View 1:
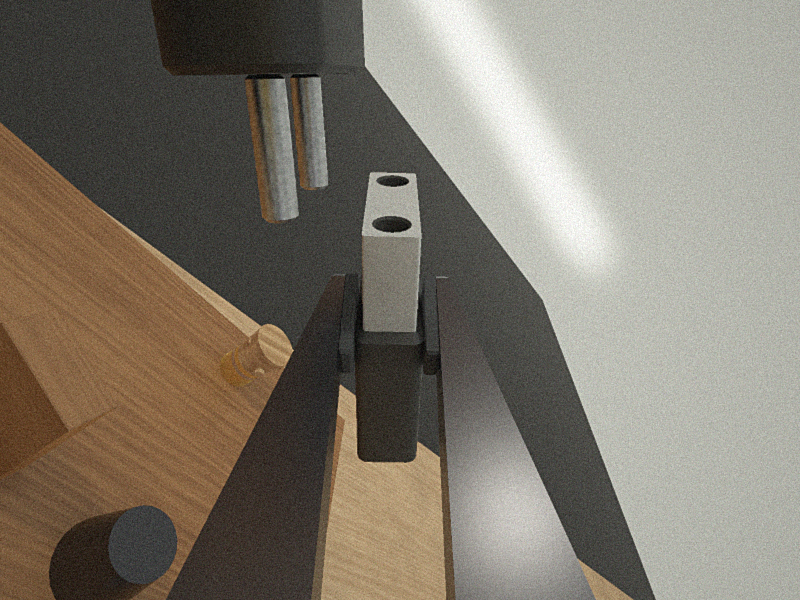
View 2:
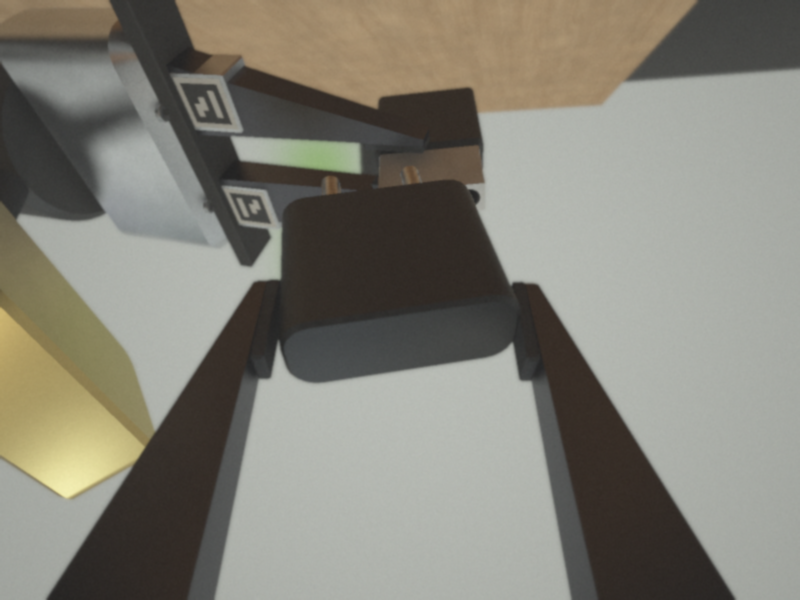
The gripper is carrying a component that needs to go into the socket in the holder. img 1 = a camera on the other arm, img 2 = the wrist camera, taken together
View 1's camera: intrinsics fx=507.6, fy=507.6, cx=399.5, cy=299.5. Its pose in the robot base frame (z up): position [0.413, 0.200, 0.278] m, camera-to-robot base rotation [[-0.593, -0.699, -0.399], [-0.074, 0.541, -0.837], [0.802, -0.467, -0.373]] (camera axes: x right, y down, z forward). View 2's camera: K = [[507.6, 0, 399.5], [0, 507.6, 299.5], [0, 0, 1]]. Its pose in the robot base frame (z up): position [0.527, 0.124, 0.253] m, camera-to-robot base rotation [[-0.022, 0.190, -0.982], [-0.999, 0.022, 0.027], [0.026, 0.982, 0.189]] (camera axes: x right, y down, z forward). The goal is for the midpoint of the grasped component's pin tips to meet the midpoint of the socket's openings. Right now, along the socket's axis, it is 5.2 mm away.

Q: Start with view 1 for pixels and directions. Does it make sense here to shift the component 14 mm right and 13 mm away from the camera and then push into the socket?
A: No. Swing the component's tail end 9° toward the camera, pivoting on its leading end. Turn it 4° counterclockwise, as seen from its tail end. Then make that move, and push it straight in.
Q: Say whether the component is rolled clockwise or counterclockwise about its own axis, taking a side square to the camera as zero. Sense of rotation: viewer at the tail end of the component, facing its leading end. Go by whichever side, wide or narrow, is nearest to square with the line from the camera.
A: clockwise
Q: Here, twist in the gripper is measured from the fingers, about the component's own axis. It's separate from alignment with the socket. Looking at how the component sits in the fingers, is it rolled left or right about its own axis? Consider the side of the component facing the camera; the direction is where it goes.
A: right
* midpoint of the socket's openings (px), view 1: (392, 200)
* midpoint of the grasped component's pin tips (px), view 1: (299, 201)
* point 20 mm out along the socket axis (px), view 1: (395, 72)
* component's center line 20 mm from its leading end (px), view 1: (284, 41)
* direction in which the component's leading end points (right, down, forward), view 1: [0.02, 0.91, 0.41]
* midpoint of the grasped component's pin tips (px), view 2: (370, 177)
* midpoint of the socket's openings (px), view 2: (432, 201)
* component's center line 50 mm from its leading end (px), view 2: (401, 334)
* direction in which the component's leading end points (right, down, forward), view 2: [-0.15, -0.70, 0.69]
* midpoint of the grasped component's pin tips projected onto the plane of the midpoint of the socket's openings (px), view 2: (370, 165)
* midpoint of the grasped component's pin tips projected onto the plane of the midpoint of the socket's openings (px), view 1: (302, 235)
